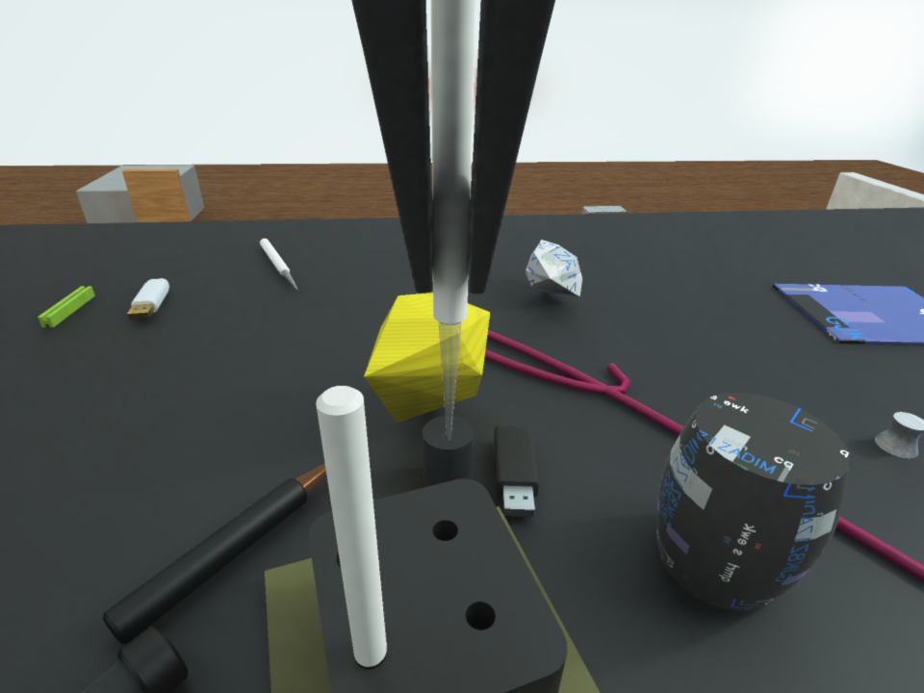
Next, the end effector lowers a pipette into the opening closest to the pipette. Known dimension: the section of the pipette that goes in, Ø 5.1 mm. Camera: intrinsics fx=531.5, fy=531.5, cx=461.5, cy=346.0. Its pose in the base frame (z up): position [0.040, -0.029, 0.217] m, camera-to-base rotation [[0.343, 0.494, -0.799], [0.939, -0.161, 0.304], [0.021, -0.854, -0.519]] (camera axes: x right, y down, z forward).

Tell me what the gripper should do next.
It's lined up and straight, so push it straight in.
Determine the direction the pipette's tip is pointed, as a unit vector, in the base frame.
[0.00, 0.00, -1.00]
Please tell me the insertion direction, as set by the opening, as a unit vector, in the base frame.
[0.00, 0.00, -1.00]
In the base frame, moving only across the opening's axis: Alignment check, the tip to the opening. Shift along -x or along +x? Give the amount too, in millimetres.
-x, 0.4 mm
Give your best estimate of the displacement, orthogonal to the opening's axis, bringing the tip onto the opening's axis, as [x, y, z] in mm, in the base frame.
[-0.4, -0.6, 0.0]
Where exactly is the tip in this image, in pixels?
[448, 439]
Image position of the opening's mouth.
[445, 530]
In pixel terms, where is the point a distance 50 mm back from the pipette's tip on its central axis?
[450, 246]
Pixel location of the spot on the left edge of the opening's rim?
[432, 530]
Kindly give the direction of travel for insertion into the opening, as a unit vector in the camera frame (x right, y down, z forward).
[-0.02, 0.85, 0.52]
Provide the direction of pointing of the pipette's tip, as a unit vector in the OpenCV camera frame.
[-0.02, 0.85, 0.52]
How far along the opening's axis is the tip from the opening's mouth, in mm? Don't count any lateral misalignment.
33.7 mm
